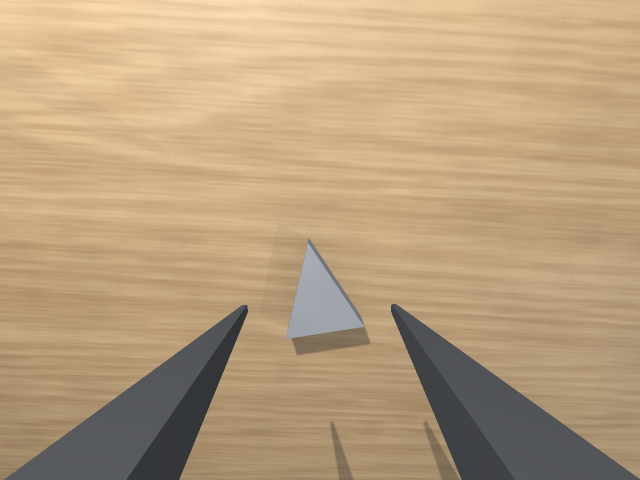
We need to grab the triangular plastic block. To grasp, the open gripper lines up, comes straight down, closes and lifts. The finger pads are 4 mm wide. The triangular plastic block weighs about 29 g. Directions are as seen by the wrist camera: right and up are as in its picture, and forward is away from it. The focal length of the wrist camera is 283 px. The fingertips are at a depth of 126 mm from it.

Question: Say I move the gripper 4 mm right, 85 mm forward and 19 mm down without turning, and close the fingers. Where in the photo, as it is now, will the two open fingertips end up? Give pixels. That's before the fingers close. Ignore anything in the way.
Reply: (282, 306) and (368, 305)

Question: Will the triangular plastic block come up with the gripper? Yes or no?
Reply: Yes
